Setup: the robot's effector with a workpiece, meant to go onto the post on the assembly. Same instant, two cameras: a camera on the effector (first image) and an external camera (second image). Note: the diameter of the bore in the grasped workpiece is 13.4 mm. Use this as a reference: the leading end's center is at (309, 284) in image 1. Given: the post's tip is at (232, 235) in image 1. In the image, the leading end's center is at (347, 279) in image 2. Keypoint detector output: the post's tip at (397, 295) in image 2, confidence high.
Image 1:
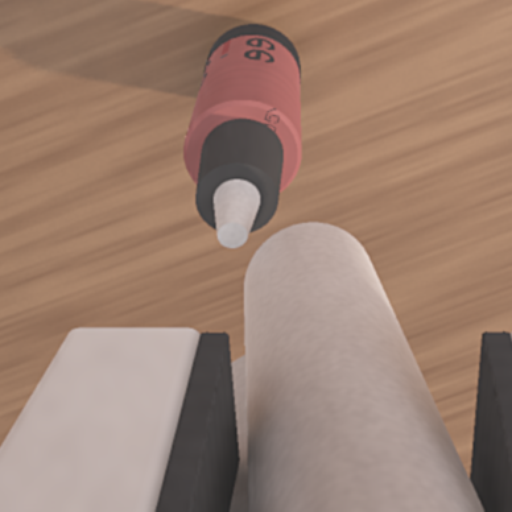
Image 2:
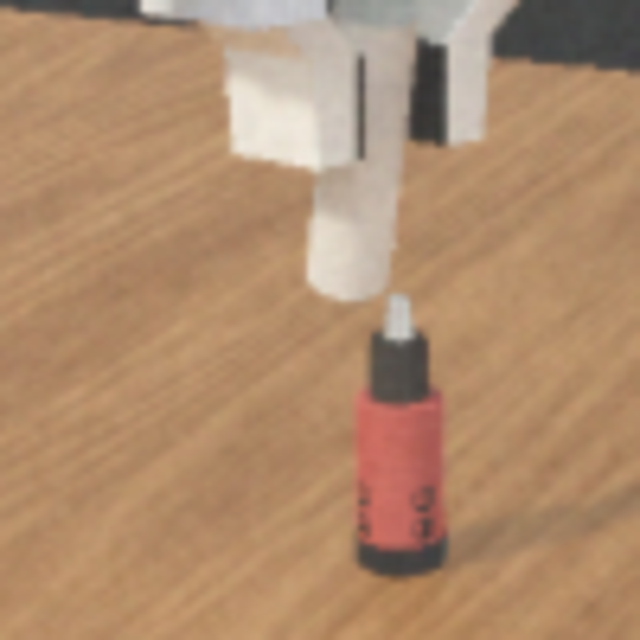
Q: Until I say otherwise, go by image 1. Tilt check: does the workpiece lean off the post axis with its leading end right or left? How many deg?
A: Left, 3.5 degrees

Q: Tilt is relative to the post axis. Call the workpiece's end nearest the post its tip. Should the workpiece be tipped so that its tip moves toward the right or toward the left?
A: Its tip should move toward the right.

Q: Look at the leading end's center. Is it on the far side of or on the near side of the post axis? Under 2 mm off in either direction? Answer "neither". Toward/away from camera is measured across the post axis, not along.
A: Far side

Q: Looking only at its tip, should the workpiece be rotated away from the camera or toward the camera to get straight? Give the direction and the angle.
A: Toward the camera, 14.6°

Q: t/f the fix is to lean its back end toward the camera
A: false

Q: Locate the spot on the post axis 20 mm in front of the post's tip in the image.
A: (216, 358)

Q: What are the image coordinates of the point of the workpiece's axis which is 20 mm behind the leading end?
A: (330, 377)

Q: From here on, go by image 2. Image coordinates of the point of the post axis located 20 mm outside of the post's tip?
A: (396, 193)

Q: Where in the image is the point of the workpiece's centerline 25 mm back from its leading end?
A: (359, 163)

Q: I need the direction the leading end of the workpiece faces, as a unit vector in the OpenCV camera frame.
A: [-0.09, 0.77, 0.63]

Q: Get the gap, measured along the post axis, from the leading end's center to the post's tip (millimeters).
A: 4.5 mm

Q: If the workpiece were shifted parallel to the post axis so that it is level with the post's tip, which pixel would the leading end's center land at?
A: (347, 302)

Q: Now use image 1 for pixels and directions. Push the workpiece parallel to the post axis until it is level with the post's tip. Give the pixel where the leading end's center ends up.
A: (308, 260)

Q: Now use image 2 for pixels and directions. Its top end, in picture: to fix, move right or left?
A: left

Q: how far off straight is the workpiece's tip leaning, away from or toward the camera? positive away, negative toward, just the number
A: +13.5°

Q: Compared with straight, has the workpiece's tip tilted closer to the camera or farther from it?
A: Farther from the camera.
